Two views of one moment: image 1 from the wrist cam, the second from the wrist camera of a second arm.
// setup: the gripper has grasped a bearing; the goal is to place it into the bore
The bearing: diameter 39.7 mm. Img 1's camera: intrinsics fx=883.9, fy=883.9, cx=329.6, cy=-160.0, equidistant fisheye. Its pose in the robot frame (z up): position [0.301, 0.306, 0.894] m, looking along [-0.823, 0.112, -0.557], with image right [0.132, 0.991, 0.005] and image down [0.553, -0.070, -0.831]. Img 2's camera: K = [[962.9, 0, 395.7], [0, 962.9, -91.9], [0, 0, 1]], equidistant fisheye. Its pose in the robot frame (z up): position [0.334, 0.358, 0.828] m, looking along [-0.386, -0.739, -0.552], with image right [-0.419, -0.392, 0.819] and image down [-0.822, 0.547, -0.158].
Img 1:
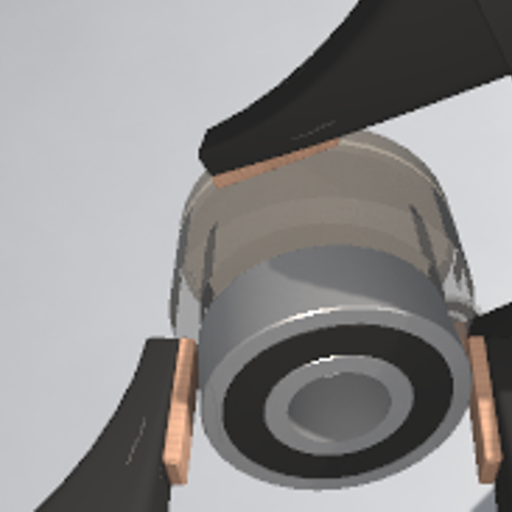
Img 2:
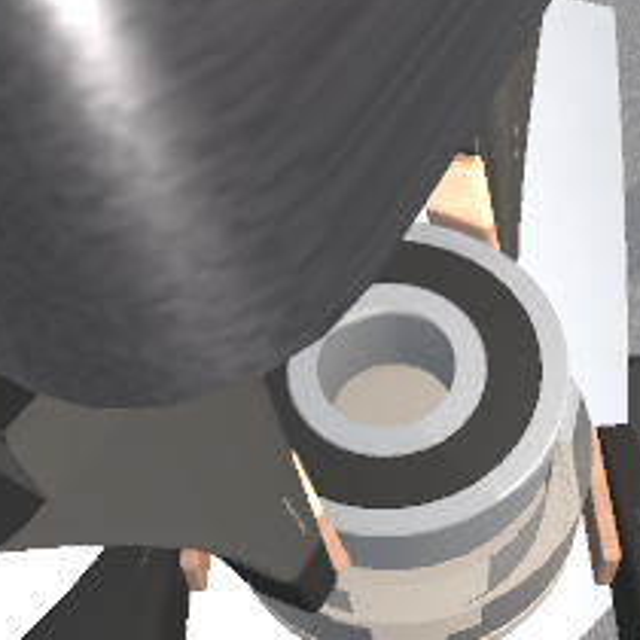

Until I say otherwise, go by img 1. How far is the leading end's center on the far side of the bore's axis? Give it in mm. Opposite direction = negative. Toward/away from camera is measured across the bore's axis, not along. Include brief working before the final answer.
Img 1: leading end at (324, 343), bore at (323, 318)
Img 2: leading end at (393, 417), bore at (393, 441)
Let g be the gap along the axis, d the offset away from img 1's camera, and s the offset to the right in img 1
s ≈ -0.2 mm
In img 1 it looks 4.2 mm out along the axis: 0.68 g + 0.74 d = 4.2
In img 2 it looks 0.3 mm across the axis (right is positive): -0.88 d - 0.48 s = 0.3
Solving: g = 6.4 mm, d = -0.2 mm
=> -0.2
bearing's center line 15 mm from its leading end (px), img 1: (339, 408)
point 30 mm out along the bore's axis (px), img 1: (336, 455)
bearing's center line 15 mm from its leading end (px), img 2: (386, 365)
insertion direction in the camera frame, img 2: [0.05, 0.85, 0.52]
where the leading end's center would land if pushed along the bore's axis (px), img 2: (396, 440)
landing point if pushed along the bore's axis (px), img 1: (322, 317)
